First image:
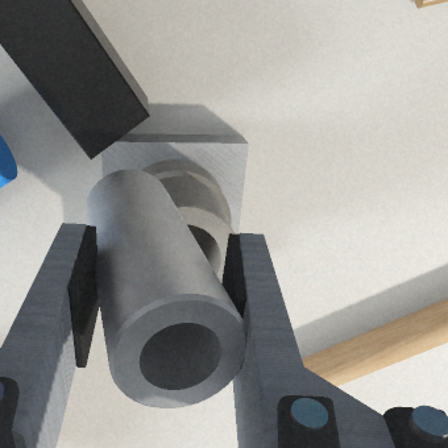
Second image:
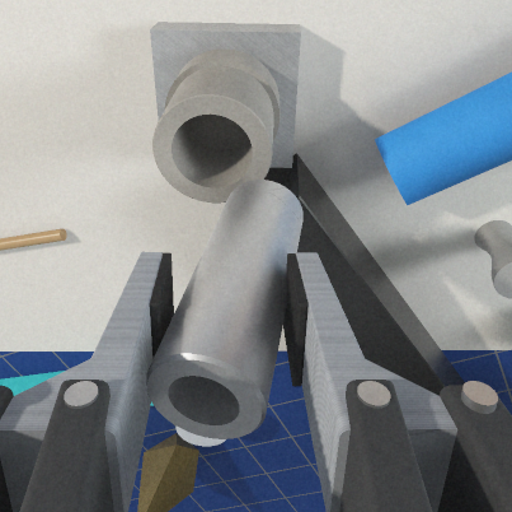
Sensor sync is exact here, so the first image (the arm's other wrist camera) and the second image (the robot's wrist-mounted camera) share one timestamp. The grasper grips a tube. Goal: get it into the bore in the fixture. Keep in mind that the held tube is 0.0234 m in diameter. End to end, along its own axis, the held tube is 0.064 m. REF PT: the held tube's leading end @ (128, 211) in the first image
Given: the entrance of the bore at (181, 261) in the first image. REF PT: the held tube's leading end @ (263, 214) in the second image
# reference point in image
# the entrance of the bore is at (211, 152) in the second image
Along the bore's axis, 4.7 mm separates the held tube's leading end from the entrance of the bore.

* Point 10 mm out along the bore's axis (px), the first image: (184, 277)
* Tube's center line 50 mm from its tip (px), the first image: (164, 311)
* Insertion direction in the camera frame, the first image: [-0.04, -0.50, 0.86]
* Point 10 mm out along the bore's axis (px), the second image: (207, 169)
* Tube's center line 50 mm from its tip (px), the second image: (222, 343)
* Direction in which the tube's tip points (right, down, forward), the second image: [0.22, -0.49, 0.84]
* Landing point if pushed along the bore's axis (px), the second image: (264, 205)
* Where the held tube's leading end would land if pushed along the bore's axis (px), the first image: (128, 205)

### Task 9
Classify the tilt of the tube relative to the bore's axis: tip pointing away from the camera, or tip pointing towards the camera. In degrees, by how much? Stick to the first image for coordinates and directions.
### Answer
Towards, 1°

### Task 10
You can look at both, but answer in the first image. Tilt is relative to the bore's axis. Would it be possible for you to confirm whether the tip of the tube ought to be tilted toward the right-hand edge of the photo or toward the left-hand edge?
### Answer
It ought to be tilted toward the right-hand edge.

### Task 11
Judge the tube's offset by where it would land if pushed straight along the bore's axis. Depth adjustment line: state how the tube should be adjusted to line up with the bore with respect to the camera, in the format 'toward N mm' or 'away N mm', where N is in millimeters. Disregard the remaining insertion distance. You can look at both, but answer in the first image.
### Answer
away 19.0 mm

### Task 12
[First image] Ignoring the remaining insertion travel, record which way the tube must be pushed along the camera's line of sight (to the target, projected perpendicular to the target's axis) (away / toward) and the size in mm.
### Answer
Away, 19.0 mm
